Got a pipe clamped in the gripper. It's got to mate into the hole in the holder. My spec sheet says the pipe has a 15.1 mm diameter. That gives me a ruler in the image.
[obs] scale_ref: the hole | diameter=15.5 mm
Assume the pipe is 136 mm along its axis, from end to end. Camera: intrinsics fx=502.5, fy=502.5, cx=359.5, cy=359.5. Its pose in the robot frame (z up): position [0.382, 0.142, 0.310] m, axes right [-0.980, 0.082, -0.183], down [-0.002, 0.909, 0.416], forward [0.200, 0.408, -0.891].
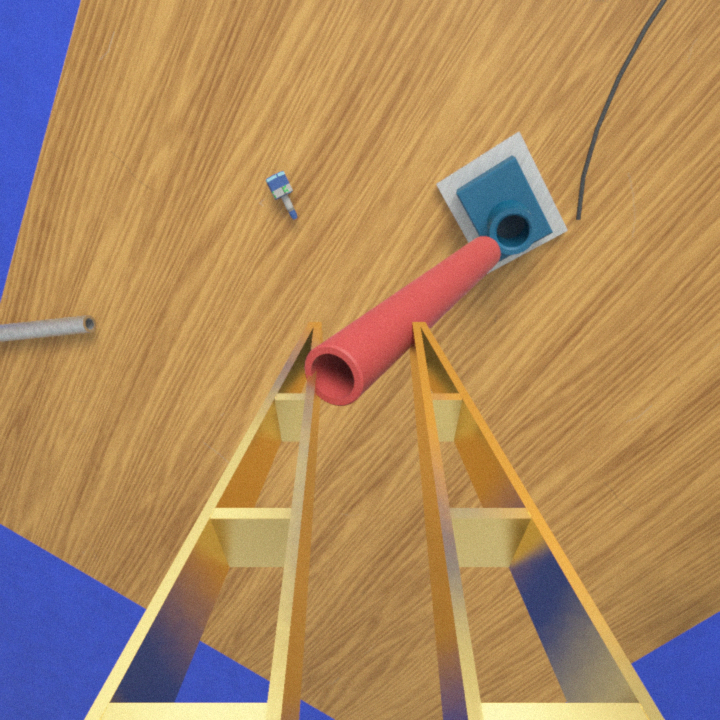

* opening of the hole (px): (513, 231)
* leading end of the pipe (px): (483, 253)
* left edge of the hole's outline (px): (496, 231)
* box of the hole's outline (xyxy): [496, 215, 529, 248]
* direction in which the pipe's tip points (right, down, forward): [0.45, -0.37, 0.81]
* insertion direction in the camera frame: [0.18, -0.42, 0.89]
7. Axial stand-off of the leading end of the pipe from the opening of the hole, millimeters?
Hard to tell from nearly end-on: probably 3 to 30 mm. A look from the side would settle it.
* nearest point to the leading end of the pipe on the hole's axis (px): (518, 242)
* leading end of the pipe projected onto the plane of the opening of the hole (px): (481, 242)
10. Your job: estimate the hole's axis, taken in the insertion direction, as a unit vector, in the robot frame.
[0.00, 0.00, -1.00]
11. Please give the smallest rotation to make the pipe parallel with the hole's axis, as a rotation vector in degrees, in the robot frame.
[-2, -16, 0]
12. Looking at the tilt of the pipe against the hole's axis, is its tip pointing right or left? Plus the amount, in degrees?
right, 16°
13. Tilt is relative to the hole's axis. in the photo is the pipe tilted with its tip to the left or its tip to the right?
right
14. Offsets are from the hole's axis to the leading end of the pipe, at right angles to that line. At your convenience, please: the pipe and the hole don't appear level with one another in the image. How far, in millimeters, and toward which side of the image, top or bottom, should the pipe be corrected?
Toward the top, 5 mm
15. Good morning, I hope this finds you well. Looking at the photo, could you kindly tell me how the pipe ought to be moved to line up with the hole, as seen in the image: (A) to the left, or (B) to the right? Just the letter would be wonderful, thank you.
B
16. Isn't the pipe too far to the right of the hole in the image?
No
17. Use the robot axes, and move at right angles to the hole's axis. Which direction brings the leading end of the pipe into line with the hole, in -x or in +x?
-x
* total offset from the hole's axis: 15 mm
